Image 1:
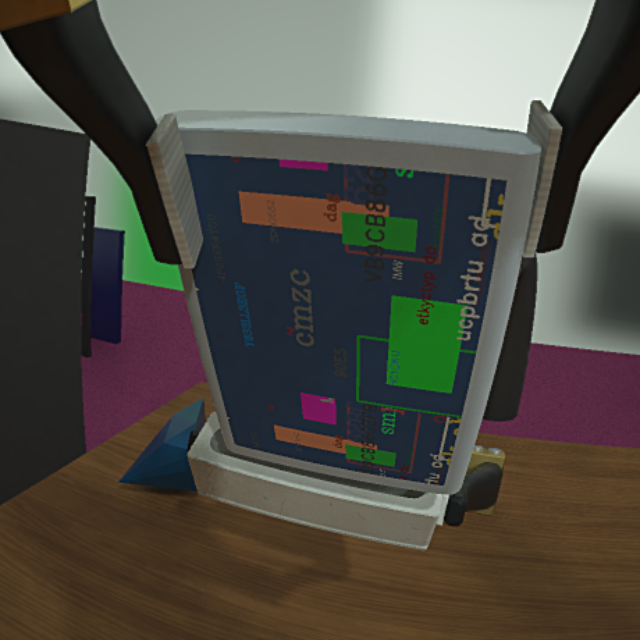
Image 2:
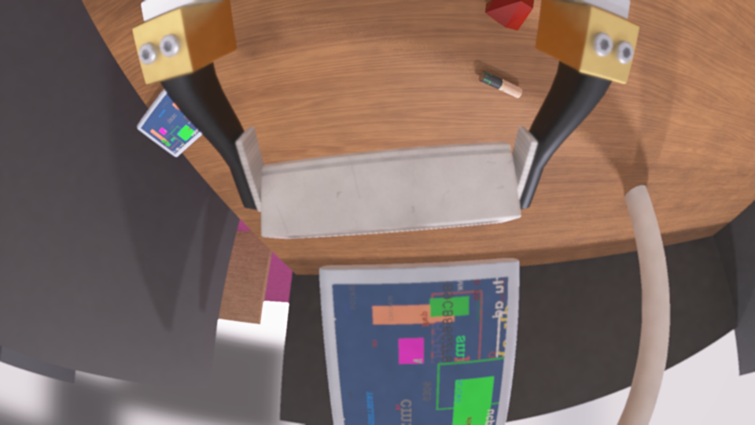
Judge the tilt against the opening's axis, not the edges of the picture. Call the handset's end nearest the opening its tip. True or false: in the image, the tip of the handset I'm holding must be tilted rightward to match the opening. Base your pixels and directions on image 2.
False
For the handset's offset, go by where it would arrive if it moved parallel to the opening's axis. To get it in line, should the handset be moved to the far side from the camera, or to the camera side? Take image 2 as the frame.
To the camera side, 6.4 mm.
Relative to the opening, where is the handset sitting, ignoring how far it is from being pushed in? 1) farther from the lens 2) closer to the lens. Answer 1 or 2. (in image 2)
1
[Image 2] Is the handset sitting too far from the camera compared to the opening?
Yes
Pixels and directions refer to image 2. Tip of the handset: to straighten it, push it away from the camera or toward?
Away
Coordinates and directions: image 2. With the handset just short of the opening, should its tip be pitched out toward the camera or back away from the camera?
Back away from the camera
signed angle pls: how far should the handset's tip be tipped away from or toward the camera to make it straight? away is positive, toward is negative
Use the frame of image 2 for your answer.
+4°
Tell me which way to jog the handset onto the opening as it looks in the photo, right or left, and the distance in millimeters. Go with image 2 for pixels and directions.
Left, 9.2 millimeters
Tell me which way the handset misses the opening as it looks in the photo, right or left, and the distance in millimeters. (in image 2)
Right, 9.2 millimeters
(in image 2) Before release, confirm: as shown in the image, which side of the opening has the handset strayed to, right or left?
Right
